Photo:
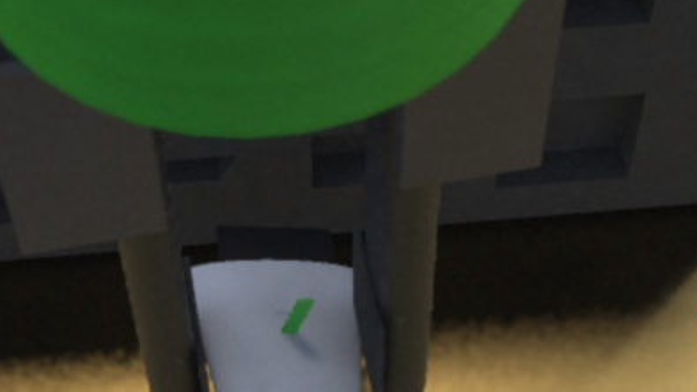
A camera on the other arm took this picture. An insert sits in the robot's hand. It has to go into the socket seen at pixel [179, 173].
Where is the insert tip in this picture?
(268, 236)

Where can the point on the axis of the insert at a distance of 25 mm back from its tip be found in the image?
(286, 378)

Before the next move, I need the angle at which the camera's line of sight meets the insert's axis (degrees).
60 degrees

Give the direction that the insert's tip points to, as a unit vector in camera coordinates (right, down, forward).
[-0.13, -0.76, 0.64]

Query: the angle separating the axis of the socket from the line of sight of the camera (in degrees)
54 degrees

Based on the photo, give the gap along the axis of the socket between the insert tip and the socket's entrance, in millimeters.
14.2 mm

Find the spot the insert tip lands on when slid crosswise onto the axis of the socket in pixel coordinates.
(182, 244)

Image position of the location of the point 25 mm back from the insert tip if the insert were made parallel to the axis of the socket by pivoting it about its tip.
(280, 373)

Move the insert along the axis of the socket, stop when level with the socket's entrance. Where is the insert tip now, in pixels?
(262, 165)

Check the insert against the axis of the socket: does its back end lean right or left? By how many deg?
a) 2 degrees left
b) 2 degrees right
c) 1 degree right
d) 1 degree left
b

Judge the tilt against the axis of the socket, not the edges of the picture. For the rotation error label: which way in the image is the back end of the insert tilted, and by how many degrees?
Right, 2°

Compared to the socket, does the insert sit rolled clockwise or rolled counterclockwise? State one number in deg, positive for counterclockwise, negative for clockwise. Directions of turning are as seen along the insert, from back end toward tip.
-16

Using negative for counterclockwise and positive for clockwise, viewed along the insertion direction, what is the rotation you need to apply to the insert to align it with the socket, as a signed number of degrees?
-16°

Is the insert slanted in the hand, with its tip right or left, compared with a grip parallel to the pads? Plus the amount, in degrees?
right, 3 degrees

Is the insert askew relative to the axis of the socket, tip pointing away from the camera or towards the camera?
towards

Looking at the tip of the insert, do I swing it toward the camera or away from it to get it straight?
Away

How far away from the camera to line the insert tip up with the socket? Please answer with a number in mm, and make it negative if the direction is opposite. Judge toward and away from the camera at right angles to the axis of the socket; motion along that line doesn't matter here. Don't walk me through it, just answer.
+0.3
